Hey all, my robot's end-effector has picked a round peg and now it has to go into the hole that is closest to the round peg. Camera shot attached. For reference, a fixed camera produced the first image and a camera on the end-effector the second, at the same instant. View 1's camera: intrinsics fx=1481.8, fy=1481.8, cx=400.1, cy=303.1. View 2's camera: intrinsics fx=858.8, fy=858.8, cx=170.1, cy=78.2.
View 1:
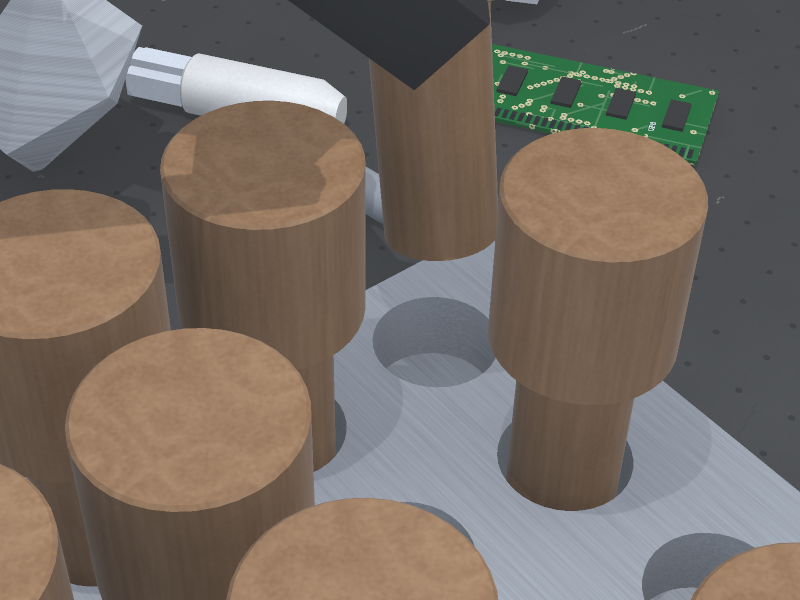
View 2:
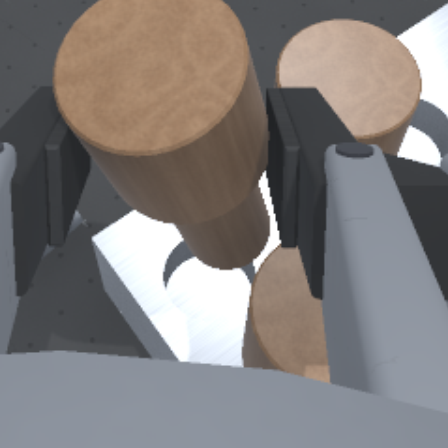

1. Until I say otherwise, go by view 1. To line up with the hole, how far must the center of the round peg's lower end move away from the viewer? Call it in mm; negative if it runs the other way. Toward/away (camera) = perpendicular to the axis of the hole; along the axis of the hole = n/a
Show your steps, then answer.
View 1: tip at (441, 230), hole at (435, 340)
View 2: tip at (227, 227), hole at (209, 275)
Let g be the gap along the axis, d the offset away from view 1's camera, and s the offset to the right in view 1
s ≈ 0.1 mm
In view 1 it looks 17.7 mm out along the axis: 0.7 g + 0.71 d = 17.7
In view 2 it looks 3.4 mm across the axis (right is positive): -1.0 d + 0.04 s = 3.4
Solving: g = 28.7 mm, d = -3.4 mm
So: 3.4
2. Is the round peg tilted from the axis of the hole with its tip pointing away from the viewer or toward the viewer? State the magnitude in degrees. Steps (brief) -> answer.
If it were straight, the round peg would be seen about 49° from end-on
It's seen about 59° from end-on
Its back end leans 59 - 49 = 10° away from the viewer, so its tip points toward the viewer
So: Toward, 10 degrees
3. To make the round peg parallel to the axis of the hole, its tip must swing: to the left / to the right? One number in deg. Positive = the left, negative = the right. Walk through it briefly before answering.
Tip at (441, 230)
20 mm back along its center line: (434, 118)
If it were straight, that would be at (446, 131)
The difference has a component of 12.5 px to the left
At about 6.57 px/mm, that's 12.5 / 6.57 = 1.9 mm
Its back end leans asin(1.9 / 20) = 5° that way, so its tip points to the right
So: 5
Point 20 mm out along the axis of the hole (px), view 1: (439, 256)
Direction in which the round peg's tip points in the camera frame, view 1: [0.07, 0.83, 0.55]
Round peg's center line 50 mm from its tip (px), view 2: (178, 126)
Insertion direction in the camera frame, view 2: [0.02, 0.55, 0.83]
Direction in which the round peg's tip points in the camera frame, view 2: [0.21, 0.48, 0.85]
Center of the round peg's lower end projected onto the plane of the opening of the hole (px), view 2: (223, 276)
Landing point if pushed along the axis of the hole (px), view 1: (435, 354)
